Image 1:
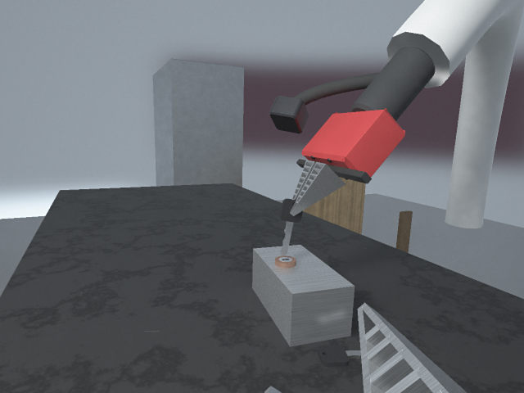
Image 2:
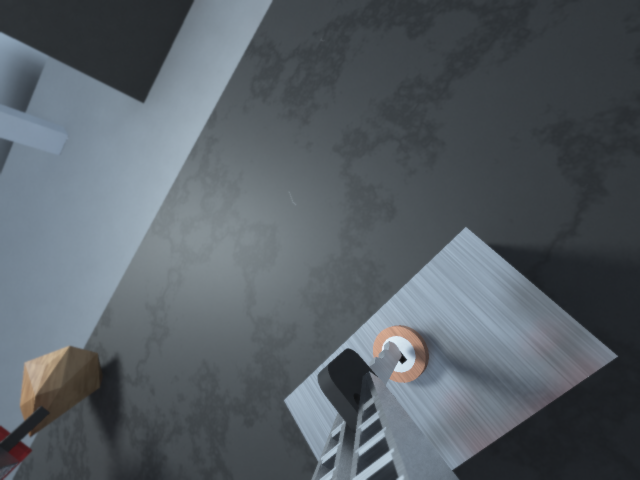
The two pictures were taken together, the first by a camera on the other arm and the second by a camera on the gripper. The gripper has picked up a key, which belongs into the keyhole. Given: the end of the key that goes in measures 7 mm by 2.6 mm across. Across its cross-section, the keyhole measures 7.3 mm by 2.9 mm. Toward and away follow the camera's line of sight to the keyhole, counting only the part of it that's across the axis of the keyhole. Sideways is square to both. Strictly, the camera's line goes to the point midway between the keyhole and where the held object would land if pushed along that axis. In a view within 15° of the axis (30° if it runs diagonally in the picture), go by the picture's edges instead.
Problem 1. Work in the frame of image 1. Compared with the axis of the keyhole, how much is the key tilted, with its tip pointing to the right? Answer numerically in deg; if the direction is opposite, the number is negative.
-9
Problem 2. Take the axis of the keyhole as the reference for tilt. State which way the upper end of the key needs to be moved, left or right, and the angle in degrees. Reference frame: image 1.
Left, 9 degrees
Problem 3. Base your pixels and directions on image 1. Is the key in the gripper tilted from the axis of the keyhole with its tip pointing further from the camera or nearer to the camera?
Nearer
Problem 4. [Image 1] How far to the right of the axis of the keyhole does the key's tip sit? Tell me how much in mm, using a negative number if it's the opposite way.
-2.8
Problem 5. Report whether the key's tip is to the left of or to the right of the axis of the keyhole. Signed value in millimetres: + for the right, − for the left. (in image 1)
-2.8
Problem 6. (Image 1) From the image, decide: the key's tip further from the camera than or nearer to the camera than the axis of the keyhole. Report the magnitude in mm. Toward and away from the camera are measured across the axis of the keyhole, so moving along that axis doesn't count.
0.7 mm further
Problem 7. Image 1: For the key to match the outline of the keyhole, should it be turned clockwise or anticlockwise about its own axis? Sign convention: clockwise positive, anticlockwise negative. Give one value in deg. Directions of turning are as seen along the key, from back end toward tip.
0
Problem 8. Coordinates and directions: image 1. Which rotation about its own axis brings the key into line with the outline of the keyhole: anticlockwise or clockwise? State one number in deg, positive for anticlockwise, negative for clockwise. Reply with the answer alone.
0
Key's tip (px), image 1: [282, 255]
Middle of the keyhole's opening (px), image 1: [285, 259]
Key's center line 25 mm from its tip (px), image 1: [287, 230]
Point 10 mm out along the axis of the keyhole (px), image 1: [286, 249]
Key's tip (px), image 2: [393, 347]
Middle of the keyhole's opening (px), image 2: [398, 354]
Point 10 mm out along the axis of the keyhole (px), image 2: [388, 358]
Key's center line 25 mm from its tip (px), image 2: [379, 369]
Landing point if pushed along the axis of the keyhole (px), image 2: [397, 346]
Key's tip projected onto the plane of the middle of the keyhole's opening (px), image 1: [282, 259]
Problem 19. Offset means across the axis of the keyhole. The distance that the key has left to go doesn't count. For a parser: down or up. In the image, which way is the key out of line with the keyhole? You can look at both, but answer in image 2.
up
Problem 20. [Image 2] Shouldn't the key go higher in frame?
No
